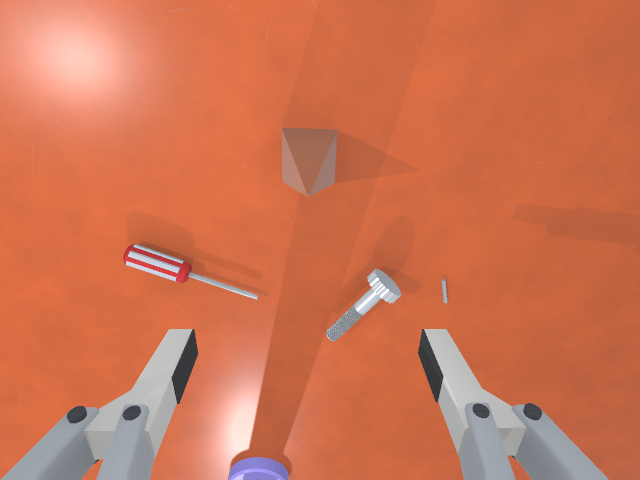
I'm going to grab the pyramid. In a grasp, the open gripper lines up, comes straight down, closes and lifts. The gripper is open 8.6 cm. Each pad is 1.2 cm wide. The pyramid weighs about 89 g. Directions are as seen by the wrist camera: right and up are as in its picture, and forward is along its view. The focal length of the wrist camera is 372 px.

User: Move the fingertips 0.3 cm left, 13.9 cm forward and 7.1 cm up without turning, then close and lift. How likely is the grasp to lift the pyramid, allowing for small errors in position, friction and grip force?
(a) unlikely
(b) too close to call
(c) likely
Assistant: b

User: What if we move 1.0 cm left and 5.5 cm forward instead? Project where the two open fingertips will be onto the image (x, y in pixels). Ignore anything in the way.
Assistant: [210, 313] and [372, 313]

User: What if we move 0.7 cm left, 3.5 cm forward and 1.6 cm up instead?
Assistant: [206, 288] and [386, 289]
